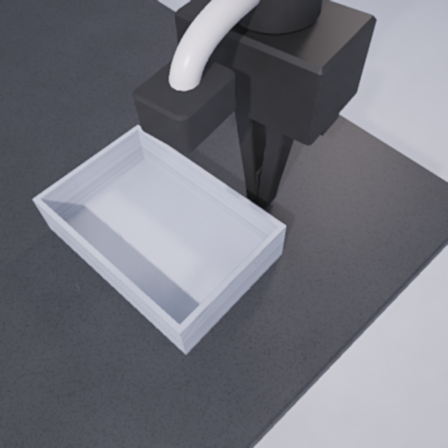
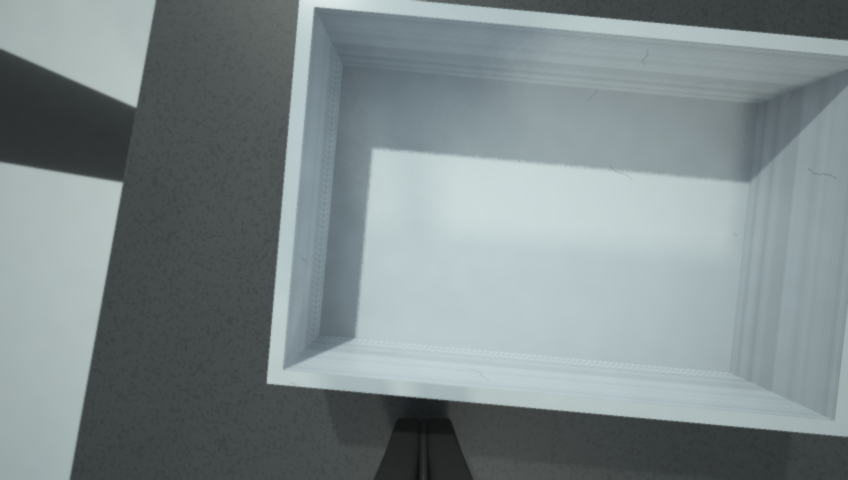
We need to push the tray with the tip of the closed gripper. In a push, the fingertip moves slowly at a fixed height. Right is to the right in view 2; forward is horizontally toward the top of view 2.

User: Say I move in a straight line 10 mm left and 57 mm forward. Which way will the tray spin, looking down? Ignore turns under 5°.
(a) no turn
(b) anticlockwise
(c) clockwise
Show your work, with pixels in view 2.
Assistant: The push goes from [423, 441] to [395, 282].
In view 2, it goes mostly up.
The center of mass is at [546, 219]. Projected to the push's height, it's at [539, 219].
The push's line passes left of the center of mass.
Pushing up, left of the center of mass, turns it clockwise.
Answer: c

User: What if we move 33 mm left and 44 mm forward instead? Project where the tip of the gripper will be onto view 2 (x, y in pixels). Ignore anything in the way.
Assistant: [329, 317]
